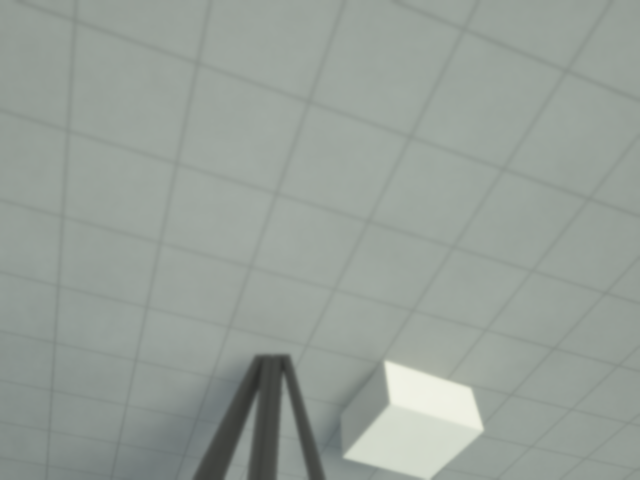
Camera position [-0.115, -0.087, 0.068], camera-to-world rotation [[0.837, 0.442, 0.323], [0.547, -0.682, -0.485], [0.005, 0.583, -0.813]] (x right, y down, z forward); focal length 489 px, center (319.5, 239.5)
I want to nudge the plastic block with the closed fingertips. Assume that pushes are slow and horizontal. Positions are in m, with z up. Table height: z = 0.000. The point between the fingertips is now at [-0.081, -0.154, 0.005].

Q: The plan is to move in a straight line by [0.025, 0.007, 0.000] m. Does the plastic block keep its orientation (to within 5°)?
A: No.

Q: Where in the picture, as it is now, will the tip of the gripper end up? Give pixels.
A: [399, 386]
